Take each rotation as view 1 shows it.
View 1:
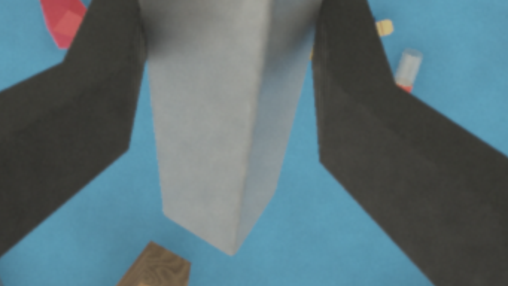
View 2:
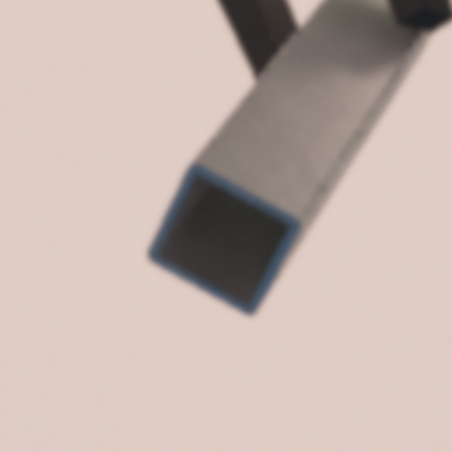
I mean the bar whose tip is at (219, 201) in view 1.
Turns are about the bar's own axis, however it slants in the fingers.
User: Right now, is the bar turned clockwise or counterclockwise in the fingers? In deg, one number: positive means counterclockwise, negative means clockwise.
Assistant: -29
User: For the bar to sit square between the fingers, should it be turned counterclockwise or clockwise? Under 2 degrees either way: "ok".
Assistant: counterclockwise
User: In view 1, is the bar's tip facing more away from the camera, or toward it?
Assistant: away
